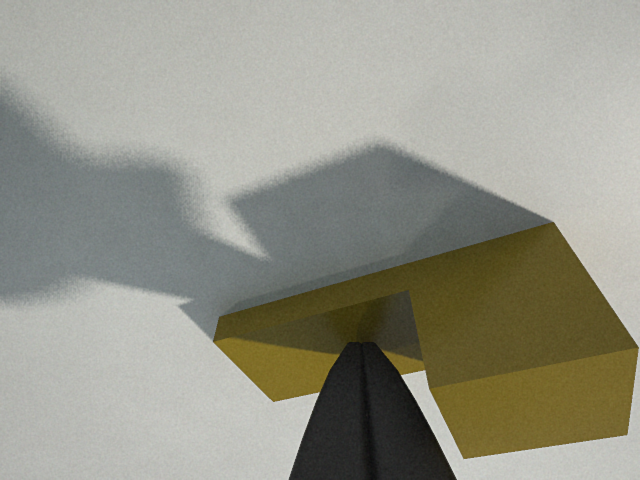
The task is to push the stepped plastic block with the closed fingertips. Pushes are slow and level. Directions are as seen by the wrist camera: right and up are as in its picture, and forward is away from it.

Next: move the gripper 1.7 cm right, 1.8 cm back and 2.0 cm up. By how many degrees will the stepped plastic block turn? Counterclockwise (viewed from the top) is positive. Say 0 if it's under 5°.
-20
